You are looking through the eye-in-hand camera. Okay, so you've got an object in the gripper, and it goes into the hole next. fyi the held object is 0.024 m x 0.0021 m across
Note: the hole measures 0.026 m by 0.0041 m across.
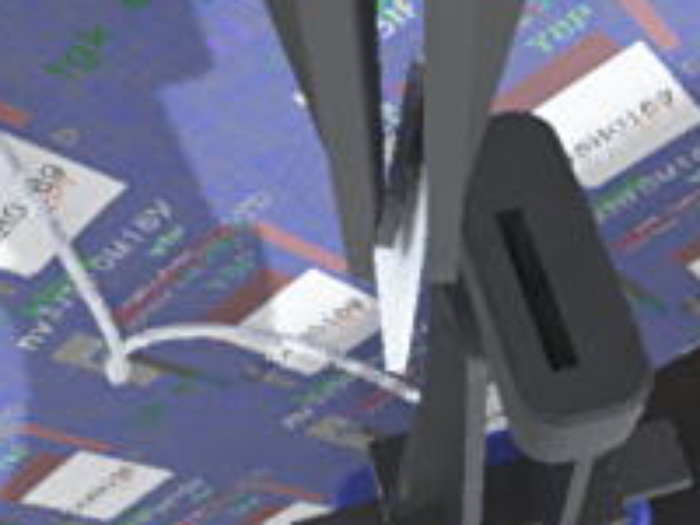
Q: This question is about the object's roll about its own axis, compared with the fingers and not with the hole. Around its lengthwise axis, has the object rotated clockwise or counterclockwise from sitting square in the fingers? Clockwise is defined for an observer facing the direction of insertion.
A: clockwise
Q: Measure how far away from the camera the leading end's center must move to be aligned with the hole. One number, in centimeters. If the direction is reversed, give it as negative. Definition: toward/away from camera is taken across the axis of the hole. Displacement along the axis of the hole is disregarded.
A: 0.65
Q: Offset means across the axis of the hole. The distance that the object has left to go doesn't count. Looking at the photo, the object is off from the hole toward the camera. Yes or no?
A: Yes
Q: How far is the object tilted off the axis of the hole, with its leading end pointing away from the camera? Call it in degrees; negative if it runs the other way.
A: 1
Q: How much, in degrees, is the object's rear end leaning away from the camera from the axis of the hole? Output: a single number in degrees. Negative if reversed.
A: -1
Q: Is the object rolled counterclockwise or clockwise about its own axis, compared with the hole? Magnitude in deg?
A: clockwise, 24 deg
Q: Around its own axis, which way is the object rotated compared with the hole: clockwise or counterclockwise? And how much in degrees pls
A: clockwise, 24 deg
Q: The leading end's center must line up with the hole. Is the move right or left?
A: right
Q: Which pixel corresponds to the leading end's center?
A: (409, 287)
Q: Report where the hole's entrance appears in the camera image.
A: (535, 286)
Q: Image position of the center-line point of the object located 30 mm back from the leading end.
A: (403, 159)
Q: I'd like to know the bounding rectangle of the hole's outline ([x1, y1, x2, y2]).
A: [493, 206, 580, 372]
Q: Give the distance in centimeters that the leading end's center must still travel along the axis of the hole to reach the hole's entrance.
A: 0.96 cm
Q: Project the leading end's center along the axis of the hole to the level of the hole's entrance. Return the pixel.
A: (411, 319)
